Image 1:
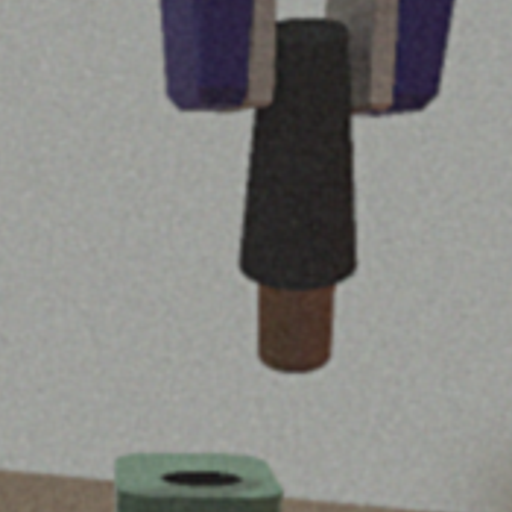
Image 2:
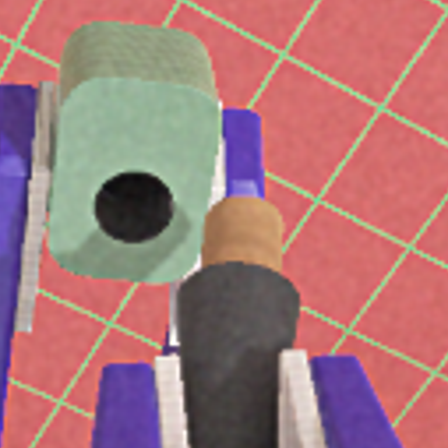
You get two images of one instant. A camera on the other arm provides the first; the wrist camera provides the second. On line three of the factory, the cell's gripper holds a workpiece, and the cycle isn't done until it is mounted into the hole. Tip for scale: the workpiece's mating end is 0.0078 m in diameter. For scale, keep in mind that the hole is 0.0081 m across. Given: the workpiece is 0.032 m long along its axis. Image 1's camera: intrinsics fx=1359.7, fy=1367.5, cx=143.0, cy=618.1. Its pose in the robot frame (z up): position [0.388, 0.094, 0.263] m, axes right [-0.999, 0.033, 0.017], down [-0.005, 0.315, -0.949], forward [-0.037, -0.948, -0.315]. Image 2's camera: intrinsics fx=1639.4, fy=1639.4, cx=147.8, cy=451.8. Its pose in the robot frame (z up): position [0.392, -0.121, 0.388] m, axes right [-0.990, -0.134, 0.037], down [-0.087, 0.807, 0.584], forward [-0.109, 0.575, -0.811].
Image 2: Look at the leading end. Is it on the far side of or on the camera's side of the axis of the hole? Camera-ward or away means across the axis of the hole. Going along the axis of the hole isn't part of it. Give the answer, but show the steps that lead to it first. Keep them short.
Image 2: leading end at (243, 220), hole at (133, 207)
Image 1: leading end at (294, 356), hole at (201, 478)
Let g be the gap along the axis, d the offset away from image 2's camera, and s the offset to the right in image 2
s ≈ 10.9 mm
In image 2 it looks 2.1 mm out along the axis: 0.44 g + 0.89 d - 0.06 s = 2.1
In image 1 it looks 12.9 mm out along the axis: 0.98 g - 0.19 d + 0.07 s = 12.9
Solving: g = 11.8 mm, d = -2.8 mm
So: Camera's side

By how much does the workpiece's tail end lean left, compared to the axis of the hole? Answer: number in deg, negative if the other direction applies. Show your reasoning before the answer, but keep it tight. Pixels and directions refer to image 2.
Leading end at (243, 220)
20 mm back along its center line: (233, 385)
If it were straight, that would be at (264, 324)
The difference has a component of 37.4 px left
At about 11.15 px/mm, that's 37.4 / 11.15 = 3.4 mm
Its tail end leans asin(3.4 / 20) = 10° that way, so its leading end points right
So: 10

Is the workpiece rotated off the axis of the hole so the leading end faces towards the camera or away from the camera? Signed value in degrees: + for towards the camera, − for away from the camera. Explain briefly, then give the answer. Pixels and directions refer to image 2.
If it were straight, the workpiece would be seen about 27° from end-on
It's seen about 48° from end-on
Its tail end leans 48 - 27 = 21° away from the camera, so its leading end points towards the camera
So: 21

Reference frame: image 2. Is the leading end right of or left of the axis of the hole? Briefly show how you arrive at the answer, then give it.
Leading end at (243, 220), hole at (133, 207)
Gap along the axis ≈ 11.8 mm
Pushed straight in, it lands at (233, 169)
Its miss has a component of 104.0 px right
Scale that way ≈ 9.56 px/mm
Offset = 104.0 / 9.56 = 10.9 mm
So: Right
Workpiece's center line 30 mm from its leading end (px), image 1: (304, 58)
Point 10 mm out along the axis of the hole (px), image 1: (204, 379)
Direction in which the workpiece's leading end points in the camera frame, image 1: [0.04, 0.77, 0.64]
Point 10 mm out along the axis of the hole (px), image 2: (137, 252)
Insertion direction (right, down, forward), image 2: [-0.04, -0.57, 0.82]
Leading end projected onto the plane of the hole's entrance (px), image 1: (288, 468)

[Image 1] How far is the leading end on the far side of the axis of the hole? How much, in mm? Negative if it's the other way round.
6.6

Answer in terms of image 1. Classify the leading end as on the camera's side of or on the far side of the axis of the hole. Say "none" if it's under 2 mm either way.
Far side

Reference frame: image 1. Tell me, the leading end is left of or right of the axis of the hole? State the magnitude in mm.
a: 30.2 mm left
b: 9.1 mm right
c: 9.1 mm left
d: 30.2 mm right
b

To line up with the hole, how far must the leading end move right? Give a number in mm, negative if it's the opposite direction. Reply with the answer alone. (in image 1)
-9.1
